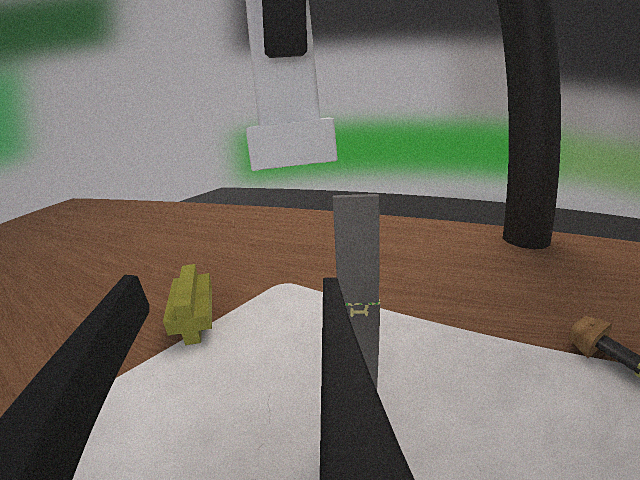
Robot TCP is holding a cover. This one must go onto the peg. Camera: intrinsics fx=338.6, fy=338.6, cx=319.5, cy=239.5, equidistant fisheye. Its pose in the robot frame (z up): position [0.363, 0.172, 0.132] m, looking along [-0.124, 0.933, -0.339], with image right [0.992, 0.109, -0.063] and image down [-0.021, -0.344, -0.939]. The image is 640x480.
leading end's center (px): (294, 162)
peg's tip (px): (355, 195)
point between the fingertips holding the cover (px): (286, 60)
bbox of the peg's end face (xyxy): [332, 193, 379, 197]
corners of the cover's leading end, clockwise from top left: (255, 164), (332, 155), (338, 161), (251, 171)
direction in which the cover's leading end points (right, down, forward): [0.09, 0.92, 0.37]
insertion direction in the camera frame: [0.06, 0.94, 0.34]
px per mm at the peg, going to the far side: 0.7
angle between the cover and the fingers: 4°
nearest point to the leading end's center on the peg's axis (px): (354, 158)
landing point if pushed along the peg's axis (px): (297, 200)

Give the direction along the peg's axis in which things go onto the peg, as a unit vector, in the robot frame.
[0.00, 0.00, -1.00]

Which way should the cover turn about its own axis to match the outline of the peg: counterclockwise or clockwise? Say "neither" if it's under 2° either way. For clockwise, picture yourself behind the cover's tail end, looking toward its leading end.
clockwise

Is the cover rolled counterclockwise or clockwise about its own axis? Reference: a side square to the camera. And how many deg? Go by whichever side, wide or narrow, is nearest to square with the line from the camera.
0°

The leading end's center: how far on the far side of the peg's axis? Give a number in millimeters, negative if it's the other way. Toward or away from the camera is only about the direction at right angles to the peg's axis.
-1.6

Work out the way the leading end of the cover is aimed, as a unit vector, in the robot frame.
[0.03, 0.04, -1.00]

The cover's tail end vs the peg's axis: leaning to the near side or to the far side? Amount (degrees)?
near side, 2°

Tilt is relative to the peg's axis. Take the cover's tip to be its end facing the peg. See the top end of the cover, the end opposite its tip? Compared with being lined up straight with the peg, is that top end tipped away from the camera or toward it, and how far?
Toward the camera, 2 degrees.
